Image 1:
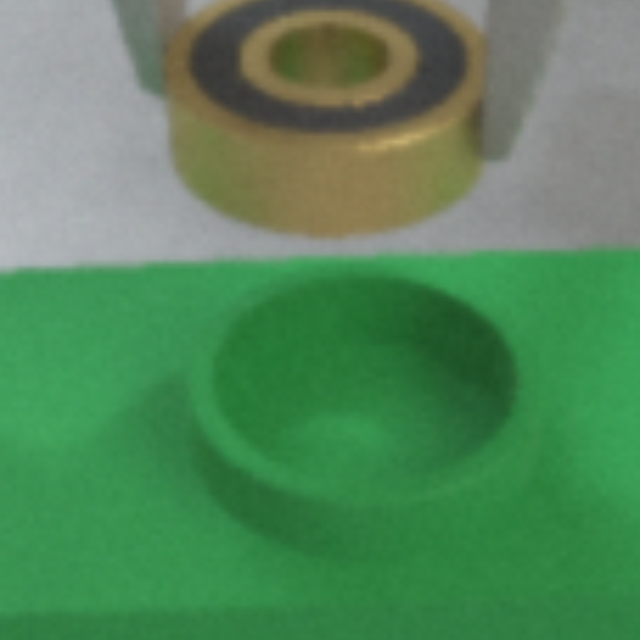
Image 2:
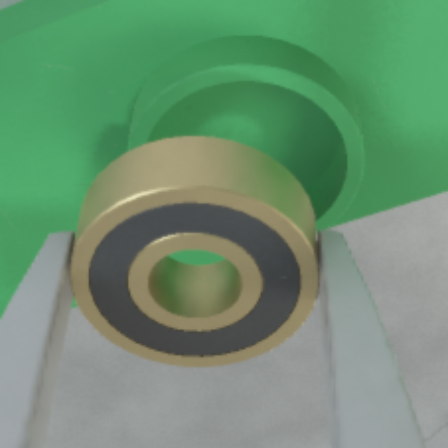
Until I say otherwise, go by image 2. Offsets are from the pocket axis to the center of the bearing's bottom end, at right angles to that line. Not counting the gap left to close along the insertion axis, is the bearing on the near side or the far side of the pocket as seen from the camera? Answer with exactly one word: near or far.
near
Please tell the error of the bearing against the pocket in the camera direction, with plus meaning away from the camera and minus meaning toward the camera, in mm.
-8.1 mm
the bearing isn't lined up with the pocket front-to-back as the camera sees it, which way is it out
forward, toward the camera
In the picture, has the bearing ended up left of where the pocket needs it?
Yes
